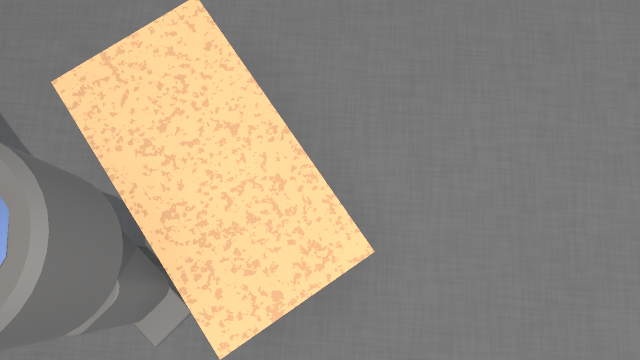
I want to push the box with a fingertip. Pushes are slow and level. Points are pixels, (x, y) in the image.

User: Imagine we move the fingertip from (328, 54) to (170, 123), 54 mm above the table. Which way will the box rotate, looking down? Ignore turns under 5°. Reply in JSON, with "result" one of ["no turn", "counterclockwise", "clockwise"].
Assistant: {"result": "counterclockwise"}
